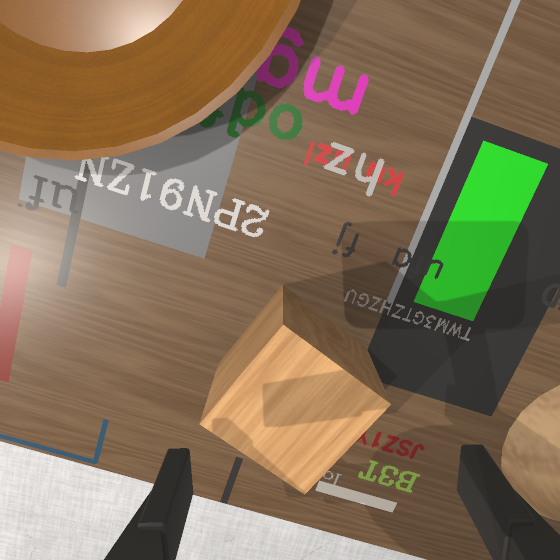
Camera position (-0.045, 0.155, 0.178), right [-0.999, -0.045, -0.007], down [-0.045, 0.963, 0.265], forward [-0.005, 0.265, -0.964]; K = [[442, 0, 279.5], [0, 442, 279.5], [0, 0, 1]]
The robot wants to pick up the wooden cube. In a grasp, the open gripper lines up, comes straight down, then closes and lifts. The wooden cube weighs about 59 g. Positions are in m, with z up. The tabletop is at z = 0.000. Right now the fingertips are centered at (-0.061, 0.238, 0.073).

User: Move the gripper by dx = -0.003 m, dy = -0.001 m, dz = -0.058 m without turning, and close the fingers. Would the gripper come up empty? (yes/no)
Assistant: yes

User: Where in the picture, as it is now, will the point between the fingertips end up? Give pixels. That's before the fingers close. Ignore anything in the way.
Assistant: (317, 371)
